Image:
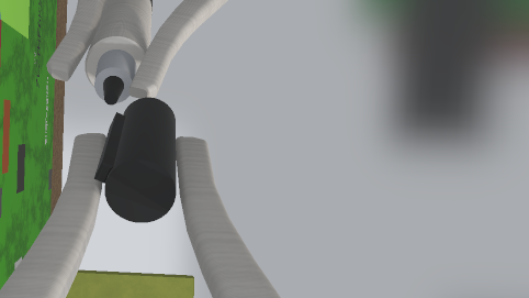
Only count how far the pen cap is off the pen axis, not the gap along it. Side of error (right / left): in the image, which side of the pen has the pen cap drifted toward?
Right
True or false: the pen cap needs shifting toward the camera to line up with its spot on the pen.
True
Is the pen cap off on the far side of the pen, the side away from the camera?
Yes
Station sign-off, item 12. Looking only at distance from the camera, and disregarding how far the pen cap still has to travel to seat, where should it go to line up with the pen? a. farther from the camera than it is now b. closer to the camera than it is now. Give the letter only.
b
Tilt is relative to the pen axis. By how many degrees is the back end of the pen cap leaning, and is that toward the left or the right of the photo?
2.3°, toward the left.
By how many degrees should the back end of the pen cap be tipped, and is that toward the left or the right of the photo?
2.3°, toward the right.
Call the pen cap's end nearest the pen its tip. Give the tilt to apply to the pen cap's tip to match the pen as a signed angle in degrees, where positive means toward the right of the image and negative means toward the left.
-2.3°
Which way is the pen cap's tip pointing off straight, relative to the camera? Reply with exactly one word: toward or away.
away
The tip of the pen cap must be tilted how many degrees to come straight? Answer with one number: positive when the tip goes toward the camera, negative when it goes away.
+4.9°
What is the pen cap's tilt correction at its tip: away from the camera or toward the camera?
The tip needs 4.9° toward the camera.
